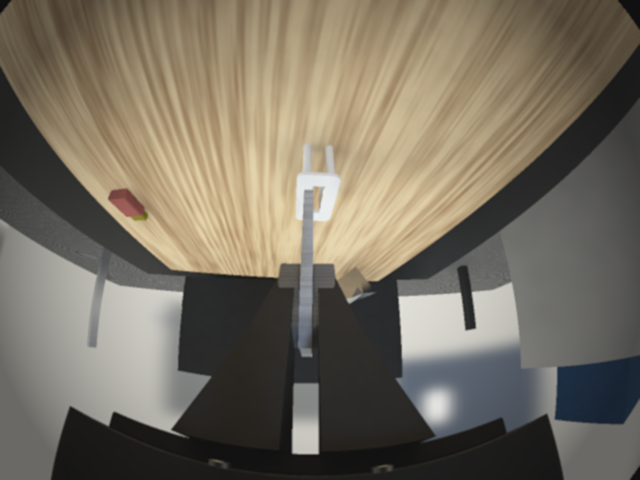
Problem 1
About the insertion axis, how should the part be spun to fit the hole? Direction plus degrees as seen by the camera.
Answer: CW 5°
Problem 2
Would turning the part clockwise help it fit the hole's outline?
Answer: Yes.
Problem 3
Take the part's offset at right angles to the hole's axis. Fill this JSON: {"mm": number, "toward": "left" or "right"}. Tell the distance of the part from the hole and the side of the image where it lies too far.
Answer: {"mm": 4.2, "toward": "left"}
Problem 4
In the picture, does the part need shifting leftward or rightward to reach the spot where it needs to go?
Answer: It needs shifting rightward.
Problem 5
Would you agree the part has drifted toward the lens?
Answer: Yes
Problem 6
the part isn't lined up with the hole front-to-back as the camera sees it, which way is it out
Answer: forward, toward the camera
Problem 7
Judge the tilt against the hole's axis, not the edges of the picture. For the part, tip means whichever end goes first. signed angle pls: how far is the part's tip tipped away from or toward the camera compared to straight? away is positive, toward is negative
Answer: +9°
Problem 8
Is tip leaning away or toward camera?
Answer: away
